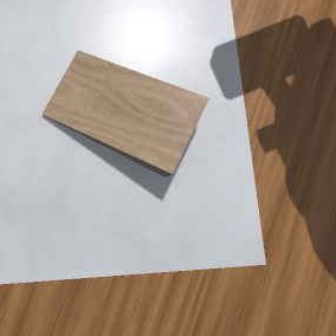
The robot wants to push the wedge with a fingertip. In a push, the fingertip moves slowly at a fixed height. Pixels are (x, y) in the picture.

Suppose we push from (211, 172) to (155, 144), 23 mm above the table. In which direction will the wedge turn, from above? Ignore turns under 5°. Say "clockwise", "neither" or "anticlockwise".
clockwise
